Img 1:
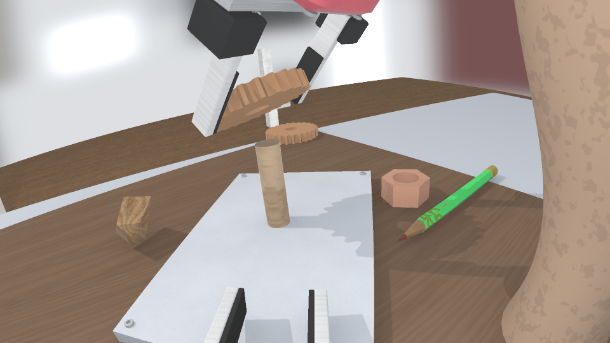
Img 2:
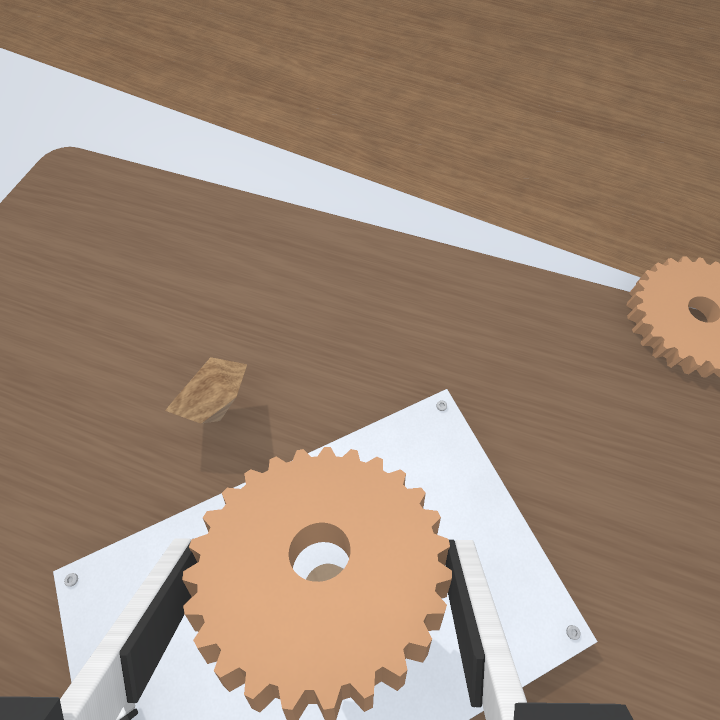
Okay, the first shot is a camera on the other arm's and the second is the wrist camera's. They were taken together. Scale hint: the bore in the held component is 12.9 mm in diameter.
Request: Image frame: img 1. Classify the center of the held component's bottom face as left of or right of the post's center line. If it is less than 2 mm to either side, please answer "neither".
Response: left

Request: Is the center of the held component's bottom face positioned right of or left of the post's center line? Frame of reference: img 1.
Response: left

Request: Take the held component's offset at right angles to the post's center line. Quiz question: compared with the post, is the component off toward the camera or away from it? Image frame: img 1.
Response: Away from it

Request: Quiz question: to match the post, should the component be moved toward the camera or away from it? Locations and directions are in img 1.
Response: Toward it

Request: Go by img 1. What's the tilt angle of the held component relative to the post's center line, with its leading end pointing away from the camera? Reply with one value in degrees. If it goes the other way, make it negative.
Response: -18

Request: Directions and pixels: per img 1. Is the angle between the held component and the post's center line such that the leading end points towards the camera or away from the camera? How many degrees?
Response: towards, 18 degrees
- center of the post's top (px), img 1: x=267, y=142
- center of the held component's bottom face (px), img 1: x=256, y=110
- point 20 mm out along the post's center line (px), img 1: x=261, y=101
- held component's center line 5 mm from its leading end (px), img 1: x=252, y=100
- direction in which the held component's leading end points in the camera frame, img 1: [0.40, 0.91, 0.10]
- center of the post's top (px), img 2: x=327, y=589
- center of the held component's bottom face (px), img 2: x=321, y=569
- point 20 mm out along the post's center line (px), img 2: x=317, y=590
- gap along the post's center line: 16 mm
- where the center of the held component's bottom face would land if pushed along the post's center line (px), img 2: x=328, y=571
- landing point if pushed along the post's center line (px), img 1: x=261, y=142

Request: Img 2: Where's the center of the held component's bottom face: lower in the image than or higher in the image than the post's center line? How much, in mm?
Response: higher, 4 mm

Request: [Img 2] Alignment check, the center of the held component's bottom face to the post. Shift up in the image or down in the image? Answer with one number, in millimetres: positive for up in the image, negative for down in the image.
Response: -4
